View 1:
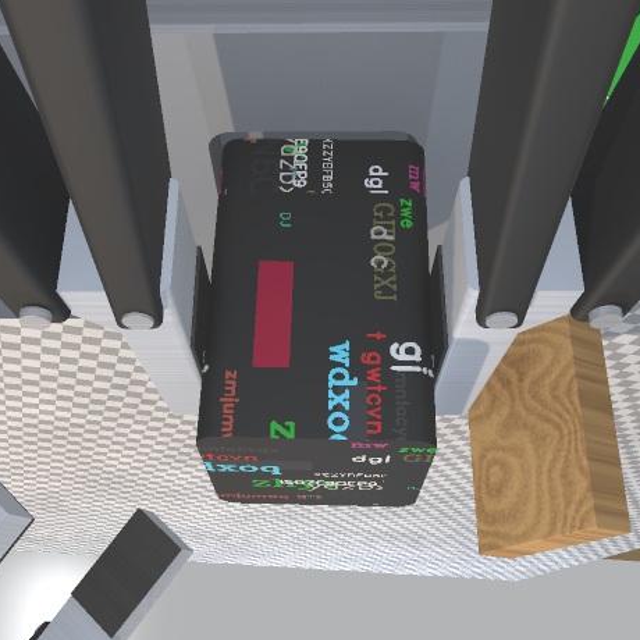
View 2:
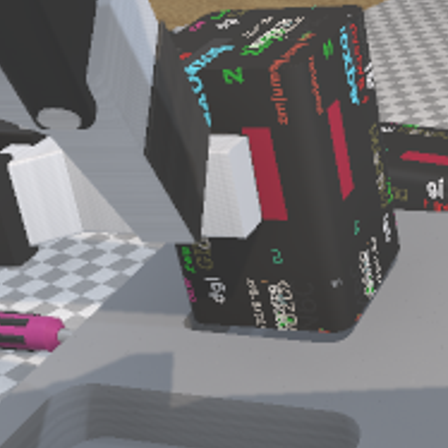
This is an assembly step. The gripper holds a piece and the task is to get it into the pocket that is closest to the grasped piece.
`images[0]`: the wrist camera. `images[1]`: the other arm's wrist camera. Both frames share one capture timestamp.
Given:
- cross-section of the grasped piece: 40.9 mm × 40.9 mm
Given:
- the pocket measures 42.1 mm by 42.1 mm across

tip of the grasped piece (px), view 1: [322, 202]
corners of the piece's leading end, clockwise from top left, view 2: [260, 237], [404, 242], [349, 334], [187, 323]
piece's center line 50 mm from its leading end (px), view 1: [317, 413]
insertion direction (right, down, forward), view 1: [0.01, -0.92, 0.39]
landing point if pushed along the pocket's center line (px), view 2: [301, 285]
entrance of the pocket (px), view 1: [313, 195]
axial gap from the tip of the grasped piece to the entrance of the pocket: 1.1 mm
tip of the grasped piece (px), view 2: [300, 281]
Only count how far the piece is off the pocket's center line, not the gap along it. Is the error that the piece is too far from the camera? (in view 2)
Yes
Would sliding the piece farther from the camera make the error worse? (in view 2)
Yes
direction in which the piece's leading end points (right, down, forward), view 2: [0.13, 0.89, 0.43]
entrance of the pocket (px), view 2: [294, 289]
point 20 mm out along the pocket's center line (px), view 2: [281, 215]
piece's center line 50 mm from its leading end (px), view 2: [261, 90]
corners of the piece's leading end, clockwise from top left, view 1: [219, 137], [427, 140], [406, 255], [238, 252]
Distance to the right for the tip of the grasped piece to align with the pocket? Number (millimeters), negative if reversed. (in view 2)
-1.8
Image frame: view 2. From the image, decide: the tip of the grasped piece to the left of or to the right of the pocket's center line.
right
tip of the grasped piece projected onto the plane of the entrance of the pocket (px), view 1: [322, 198]
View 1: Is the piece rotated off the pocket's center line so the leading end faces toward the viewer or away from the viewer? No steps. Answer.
away
